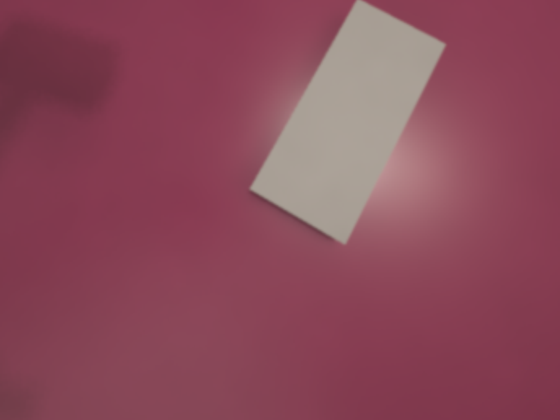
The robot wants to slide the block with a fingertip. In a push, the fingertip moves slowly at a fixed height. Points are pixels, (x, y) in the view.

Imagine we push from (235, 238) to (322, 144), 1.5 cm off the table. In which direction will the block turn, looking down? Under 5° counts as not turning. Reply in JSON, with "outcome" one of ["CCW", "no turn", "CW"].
{"outcome": "no turn"}
